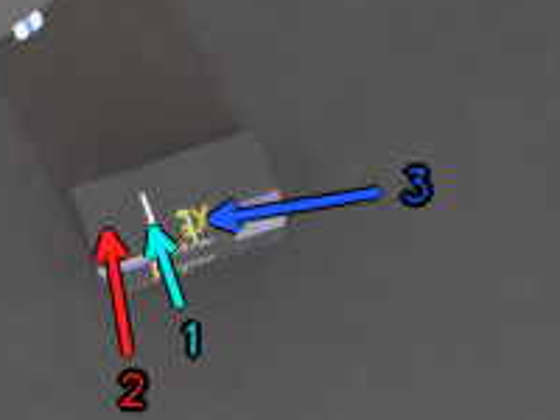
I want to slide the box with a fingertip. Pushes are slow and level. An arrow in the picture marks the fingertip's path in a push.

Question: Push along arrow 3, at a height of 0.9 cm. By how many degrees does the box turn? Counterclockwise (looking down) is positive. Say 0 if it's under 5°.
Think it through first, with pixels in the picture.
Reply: The push goes from (376, 192) to (212, 219).
In the picture, it goes mostly left.
The center of mass is at (180, 215). Projected to the push's height, it's at (182, 223).
The push's line passes through the center of mass.
Pushing left, through the center of mass, slides it with almost no turn.
Answer: 0
